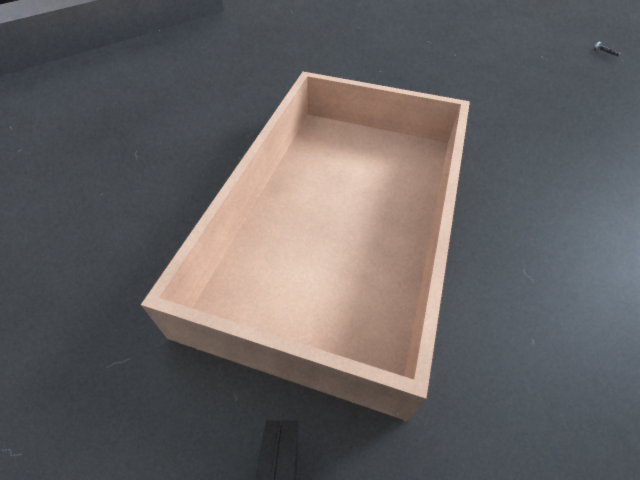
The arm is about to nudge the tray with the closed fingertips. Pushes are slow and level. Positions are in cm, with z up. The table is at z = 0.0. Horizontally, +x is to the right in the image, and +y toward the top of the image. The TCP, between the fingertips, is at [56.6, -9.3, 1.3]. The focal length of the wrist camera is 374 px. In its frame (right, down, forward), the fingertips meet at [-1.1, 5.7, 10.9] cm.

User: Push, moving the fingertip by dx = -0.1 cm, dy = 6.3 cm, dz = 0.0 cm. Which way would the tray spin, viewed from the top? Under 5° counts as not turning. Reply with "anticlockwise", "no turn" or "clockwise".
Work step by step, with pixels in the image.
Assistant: The push goes from [282, 435] to [289, 258].
In the image, it goes mostly up.
The center of mass is at [341, 209]. Projected to the push's height, it's at [341, 202].
The push's line passes left of the center of mass.
Pushing up, left of the center of mass, turns it clockwise.
Answer: clockwise
